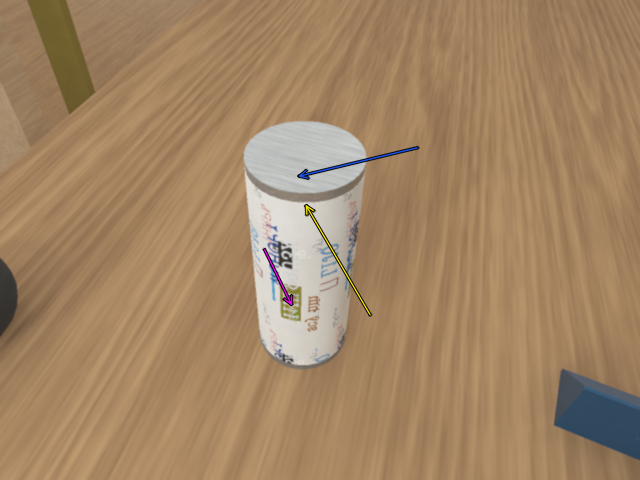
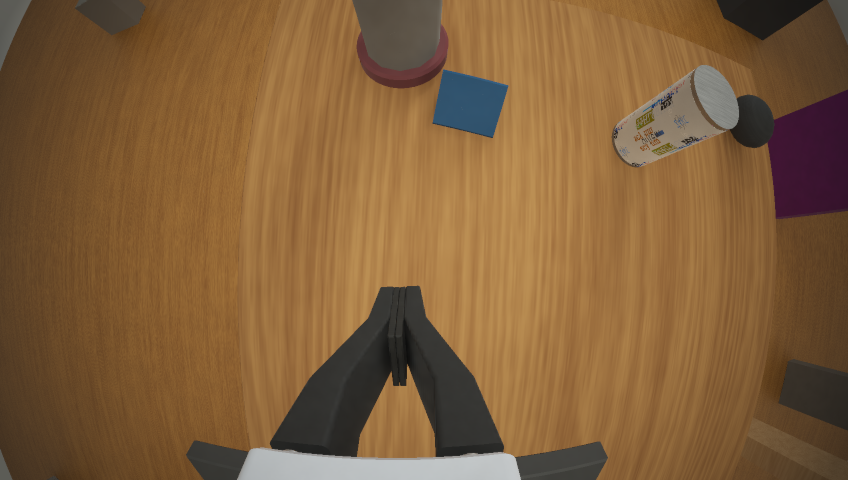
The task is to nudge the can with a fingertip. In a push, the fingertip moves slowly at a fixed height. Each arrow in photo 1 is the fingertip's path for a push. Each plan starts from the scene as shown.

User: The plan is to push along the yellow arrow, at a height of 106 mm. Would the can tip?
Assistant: Yes.

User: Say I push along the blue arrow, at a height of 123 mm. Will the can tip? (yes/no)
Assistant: yes
